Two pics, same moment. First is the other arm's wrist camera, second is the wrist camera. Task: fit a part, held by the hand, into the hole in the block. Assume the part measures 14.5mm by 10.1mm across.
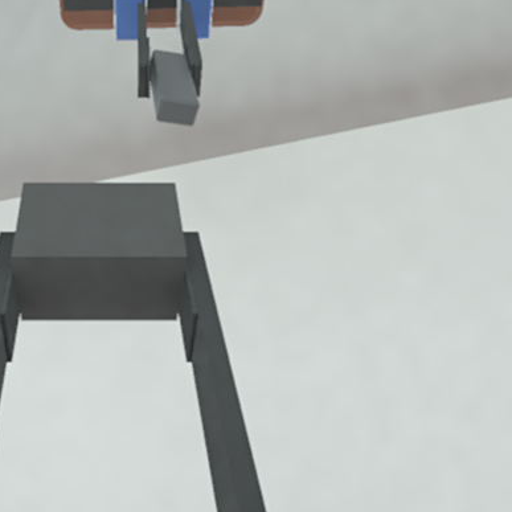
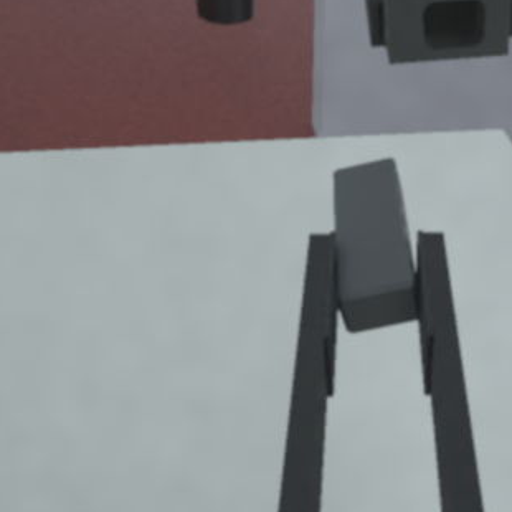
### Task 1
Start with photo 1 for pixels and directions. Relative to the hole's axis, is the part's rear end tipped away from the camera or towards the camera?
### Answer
Away
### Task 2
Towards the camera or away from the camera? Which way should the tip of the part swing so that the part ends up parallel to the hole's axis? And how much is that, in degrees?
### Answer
Away, 2°
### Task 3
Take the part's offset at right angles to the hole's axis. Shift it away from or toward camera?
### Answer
Toward
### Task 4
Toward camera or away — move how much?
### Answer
16 mm toward the camera.
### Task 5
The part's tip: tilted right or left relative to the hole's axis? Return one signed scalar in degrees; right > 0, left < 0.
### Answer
0
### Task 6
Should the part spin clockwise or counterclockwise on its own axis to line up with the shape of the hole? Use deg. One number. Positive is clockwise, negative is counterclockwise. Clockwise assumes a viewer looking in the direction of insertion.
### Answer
9
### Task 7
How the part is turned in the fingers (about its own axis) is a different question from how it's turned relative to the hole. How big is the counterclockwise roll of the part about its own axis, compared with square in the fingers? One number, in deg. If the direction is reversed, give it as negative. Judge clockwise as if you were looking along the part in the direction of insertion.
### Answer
12
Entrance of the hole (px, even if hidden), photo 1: (93, 212)
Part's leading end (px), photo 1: (178, 113)
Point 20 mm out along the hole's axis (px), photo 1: (94, 167)
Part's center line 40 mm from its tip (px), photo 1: (167, 66)
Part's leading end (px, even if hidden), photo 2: (367, 179)
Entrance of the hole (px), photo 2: (454, 24)
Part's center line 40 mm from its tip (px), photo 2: (378, 293)
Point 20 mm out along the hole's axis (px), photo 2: (464, 46)
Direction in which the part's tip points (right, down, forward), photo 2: [-0.06, -0.61, 0.79]
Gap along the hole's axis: 69 mm
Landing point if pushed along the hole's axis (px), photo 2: (357, 70)
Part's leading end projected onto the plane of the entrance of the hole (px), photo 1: (203, 245)
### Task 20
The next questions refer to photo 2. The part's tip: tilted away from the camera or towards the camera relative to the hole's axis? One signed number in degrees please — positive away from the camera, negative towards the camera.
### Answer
-2
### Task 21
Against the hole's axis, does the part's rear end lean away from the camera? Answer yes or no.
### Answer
Yes
